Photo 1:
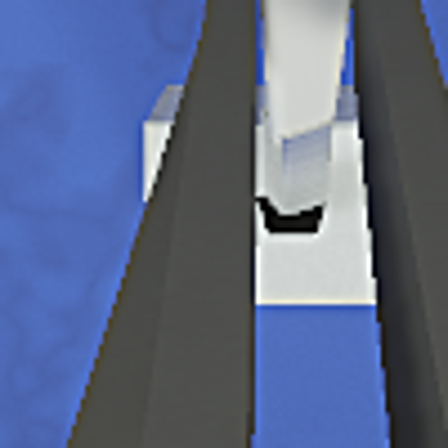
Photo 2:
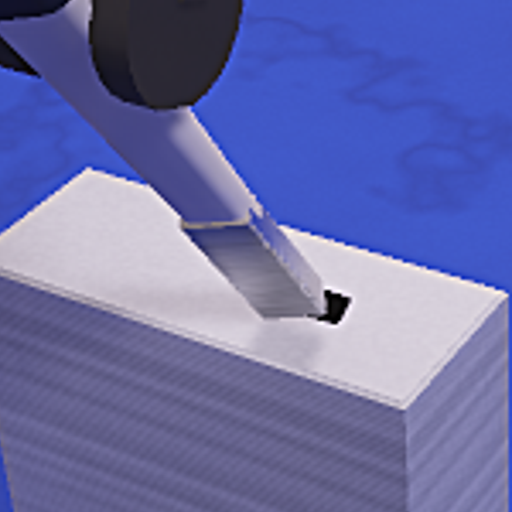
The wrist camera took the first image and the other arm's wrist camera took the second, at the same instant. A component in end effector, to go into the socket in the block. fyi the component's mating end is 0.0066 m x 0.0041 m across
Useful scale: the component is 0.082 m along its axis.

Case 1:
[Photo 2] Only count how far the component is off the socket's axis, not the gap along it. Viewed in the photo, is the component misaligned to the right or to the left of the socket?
Left

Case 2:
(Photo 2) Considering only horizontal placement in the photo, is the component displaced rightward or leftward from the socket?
It's displaced leftward.

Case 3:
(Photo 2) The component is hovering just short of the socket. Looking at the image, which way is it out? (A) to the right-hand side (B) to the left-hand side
B

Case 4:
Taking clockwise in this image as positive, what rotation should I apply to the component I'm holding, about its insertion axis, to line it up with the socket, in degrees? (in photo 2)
+21°

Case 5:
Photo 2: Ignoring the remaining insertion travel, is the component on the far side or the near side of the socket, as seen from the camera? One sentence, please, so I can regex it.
It is on the near side.

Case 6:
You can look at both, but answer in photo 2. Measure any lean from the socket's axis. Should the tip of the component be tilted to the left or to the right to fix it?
The tip should be tilted to the left.

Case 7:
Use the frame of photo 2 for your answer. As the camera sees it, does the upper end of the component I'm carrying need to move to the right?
Yes

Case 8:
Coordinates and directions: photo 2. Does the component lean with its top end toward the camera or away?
toward
